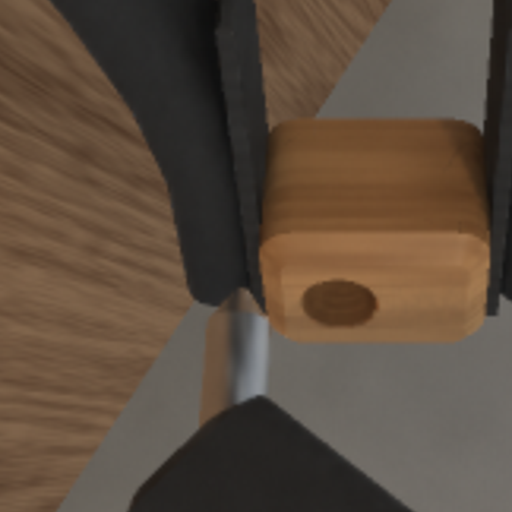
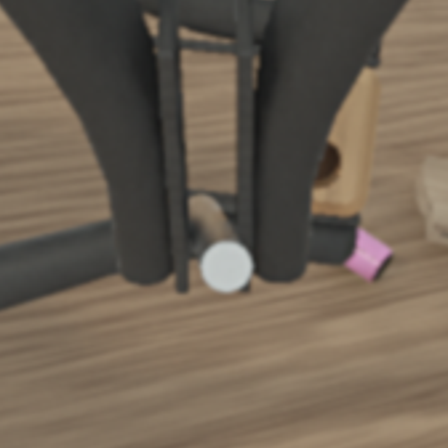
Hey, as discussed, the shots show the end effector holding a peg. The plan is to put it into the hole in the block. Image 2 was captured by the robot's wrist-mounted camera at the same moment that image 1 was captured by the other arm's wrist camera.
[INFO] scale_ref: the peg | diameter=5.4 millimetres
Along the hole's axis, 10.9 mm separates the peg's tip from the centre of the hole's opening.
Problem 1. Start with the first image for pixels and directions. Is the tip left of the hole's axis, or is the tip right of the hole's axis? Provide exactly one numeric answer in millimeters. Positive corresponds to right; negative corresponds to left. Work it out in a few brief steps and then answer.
Tip at (241, 291), hole at (338, 305)
Gap along the axis ≈ 10.9 mm
Pushed straight in, it lands at (248, 194)
Its miss has a component of 95.1 px left
Scale that way ≈ 10.79 px/mm
Offset = 95.1 / 10.79 = 8.8 mm
Final answer: -8.8

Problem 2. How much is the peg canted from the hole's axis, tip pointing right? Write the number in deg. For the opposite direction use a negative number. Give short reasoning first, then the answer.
Tip at (241, 291)
10 mm back along its center line: (234, 400)
If it were straight, that would be at (234, 390)
The difference has a component of 0.2 px left
At about 12.48 px/mm, that's 0.2 / 12.48 = 0.0 mm
Its tail end leans asin(0.0 / 10) = 0° that way
Final answer: 0

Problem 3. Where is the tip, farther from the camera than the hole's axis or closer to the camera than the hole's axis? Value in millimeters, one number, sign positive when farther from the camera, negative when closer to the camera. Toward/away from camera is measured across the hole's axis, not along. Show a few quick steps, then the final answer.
Tip at (241, 291), hole at (338, 305)
Gap along the axis ≈ 10.9 mm
Pushed straight in, it lands at (248, 194)
Its miss has a component of 105.1 px closer to the camera
Scale that way ≈ 6.94 px/mm
Offset = 105.1 / 6.94 = 15.1 mm
Final answer: -15.1

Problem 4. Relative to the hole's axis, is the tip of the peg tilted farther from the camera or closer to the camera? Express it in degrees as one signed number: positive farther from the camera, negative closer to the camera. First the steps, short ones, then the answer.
If it were straight, the peg would be seen about 52° from end-on
It's seen about 62° from end-on
Its tail end leans 62 - 52 = 10° farther from the camera, so its tip points closer to the camera
Final answer: -10
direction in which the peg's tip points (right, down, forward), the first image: [0.02, -0.92, 0.39]
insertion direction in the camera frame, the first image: [0.00, -0.84, 0.54]
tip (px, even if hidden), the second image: (199, 211)
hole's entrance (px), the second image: (316, 164)
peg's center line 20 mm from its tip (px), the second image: (210, 233)
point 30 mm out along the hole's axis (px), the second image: (317, 181)
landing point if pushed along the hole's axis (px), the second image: (206, 203)

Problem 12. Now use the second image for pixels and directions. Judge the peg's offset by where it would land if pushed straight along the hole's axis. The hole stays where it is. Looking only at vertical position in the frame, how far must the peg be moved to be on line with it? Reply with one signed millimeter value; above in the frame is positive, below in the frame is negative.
+5.9 mm
